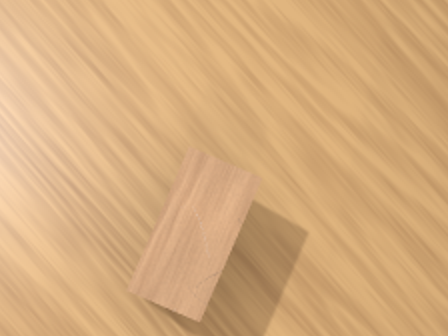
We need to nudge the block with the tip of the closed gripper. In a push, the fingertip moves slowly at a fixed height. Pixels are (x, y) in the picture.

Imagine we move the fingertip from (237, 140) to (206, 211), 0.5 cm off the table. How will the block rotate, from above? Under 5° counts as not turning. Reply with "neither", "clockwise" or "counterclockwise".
neither
